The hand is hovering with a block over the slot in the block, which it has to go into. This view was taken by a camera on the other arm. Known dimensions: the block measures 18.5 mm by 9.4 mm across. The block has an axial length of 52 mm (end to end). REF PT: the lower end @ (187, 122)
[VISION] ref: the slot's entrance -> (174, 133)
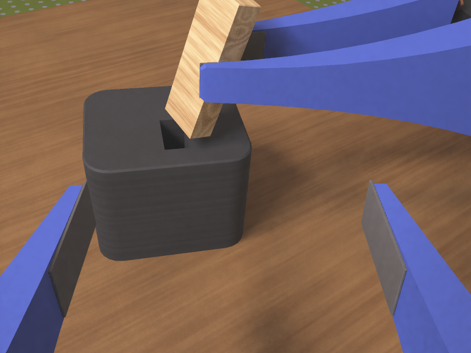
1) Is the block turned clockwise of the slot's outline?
No.

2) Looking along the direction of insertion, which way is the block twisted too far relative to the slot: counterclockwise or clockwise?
counterclockwise

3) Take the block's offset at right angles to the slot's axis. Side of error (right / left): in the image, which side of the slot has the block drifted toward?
Right

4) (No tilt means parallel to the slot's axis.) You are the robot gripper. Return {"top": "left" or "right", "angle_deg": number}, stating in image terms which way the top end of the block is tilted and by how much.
{"top": "right", "angle_deg": 17}

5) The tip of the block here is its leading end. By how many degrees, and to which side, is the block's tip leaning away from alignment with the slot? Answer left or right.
17 degrees, left

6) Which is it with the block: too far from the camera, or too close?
Too close to the camera, 2.1 mm.

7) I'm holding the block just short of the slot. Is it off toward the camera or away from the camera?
It's off toward the camera.

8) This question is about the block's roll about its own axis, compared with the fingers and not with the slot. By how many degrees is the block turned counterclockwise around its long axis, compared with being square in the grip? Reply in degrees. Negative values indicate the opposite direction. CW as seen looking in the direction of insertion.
24

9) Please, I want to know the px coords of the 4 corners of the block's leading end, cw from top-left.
(164, 109), (184, 107), (210, 136), (189, 139)

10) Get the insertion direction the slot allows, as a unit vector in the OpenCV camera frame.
[-0.06, 0.75, 0.66]

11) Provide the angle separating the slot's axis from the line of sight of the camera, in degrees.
54

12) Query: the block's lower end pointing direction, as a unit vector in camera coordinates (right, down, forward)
[-0.34, 0.73, 0.59]

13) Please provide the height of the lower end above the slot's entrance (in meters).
0.0065

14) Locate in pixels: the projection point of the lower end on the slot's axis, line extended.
(174, 119)

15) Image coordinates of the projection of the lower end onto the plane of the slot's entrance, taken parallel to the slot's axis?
(187, 136)
